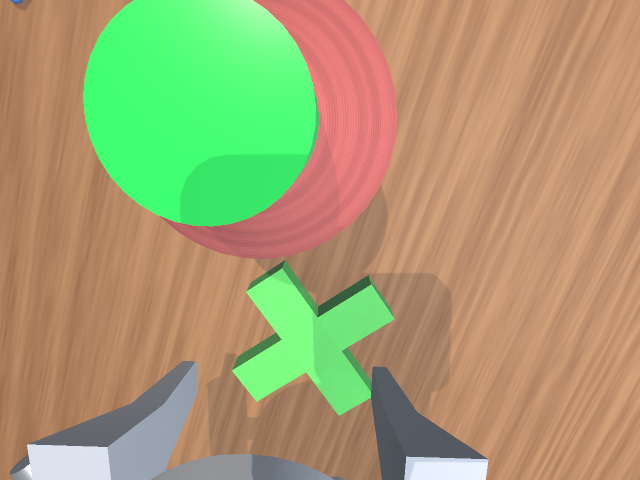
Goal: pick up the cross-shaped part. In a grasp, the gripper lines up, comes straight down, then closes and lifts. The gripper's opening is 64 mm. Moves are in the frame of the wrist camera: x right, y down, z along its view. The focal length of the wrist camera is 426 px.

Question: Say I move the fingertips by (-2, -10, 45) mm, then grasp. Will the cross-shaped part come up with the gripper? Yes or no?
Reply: No
